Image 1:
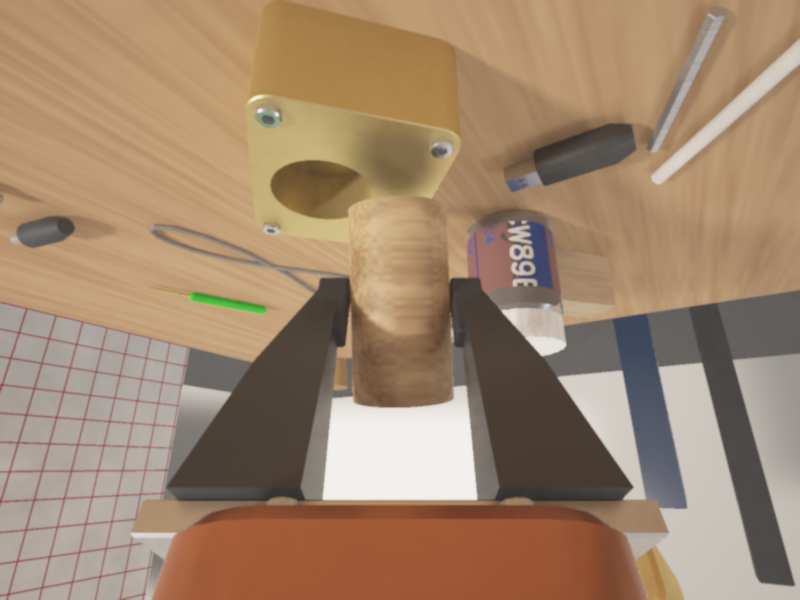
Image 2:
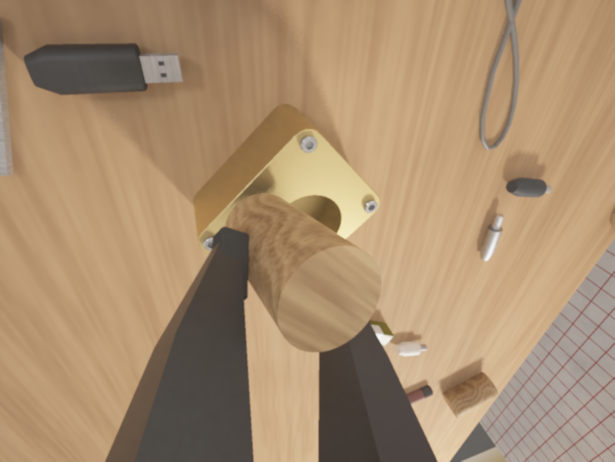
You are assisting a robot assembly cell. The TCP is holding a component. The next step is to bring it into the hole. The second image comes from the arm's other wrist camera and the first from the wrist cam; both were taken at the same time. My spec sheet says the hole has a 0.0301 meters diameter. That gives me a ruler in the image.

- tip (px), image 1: (397, 210)
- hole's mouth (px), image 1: (322, 192)
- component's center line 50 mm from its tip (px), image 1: (403, 389)
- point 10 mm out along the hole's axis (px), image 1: (320, 222)
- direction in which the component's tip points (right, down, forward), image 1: [-0.03, -1.00, 0.07]
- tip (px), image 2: (262, 230)
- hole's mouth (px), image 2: (308, 226)
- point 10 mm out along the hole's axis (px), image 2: (316, 240)
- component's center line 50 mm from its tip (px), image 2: (327, 295)
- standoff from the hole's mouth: 8.7 mm
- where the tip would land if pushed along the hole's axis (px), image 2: (257, 217)
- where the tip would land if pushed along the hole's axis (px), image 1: (397, 184)
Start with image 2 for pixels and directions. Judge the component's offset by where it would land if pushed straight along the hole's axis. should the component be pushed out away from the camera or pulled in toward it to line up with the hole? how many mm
pushed out away from the camera, 15.2 mm
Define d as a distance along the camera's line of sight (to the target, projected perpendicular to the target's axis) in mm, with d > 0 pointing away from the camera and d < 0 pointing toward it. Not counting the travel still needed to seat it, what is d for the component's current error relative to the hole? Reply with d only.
-15.2
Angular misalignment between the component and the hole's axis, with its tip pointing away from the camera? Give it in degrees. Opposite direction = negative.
12
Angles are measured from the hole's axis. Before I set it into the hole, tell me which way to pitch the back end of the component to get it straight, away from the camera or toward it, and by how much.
Away from the camera by 12°
